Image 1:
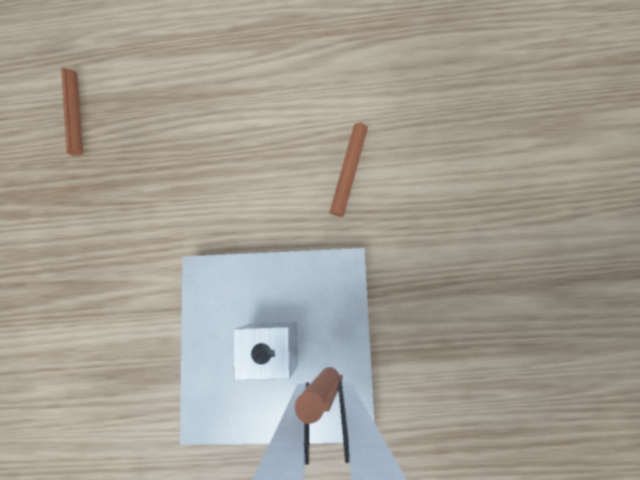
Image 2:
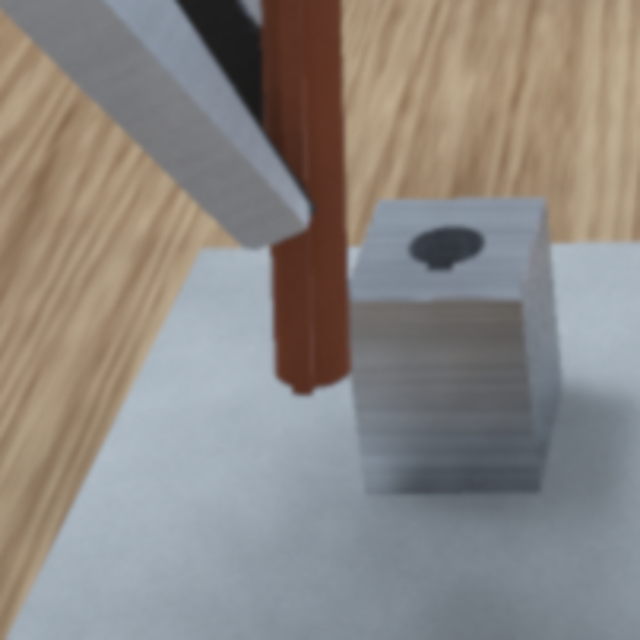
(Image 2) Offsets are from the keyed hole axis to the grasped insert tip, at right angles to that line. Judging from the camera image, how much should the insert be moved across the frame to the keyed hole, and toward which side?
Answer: 18.3 mm toward the right

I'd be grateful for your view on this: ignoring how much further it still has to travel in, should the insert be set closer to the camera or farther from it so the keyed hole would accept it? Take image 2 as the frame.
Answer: farther

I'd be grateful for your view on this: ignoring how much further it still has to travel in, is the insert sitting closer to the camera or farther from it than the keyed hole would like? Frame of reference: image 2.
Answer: closer

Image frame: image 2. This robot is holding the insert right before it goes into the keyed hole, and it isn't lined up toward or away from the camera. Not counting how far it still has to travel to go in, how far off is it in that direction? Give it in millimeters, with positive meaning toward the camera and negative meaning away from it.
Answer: +27.8 mm

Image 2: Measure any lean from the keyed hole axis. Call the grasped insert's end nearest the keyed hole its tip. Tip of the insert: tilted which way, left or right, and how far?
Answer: 4.9° to the left

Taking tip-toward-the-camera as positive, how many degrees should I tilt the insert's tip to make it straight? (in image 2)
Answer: -2.1 degrees

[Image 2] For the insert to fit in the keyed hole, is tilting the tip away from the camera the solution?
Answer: Yes

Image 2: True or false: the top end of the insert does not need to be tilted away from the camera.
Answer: True
